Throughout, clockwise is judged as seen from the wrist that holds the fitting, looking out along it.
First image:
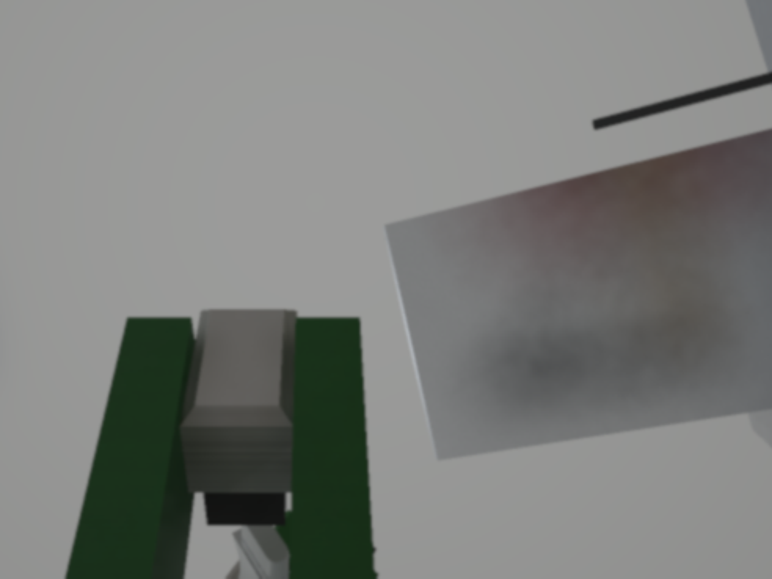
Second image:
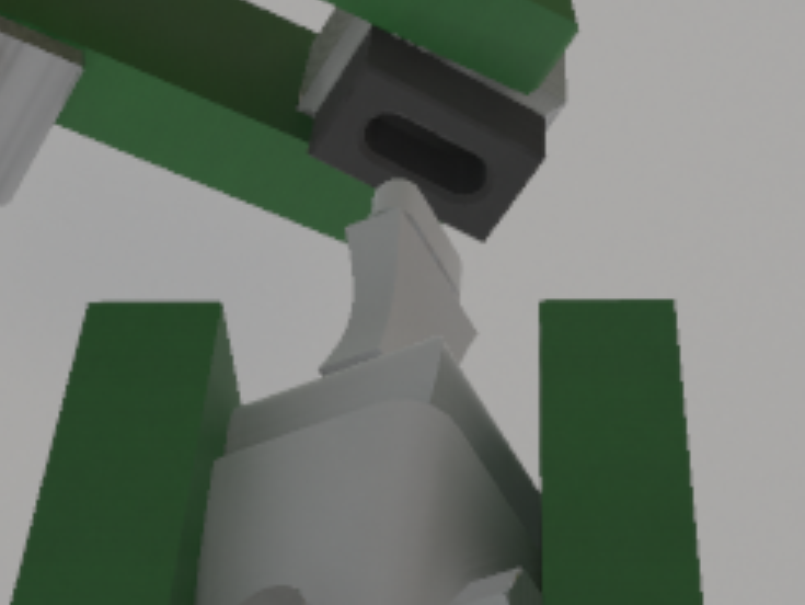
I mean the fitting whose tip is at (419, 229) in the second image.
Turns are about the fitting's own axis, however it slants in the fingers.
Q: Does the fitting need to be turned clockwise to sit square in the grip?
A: Yes
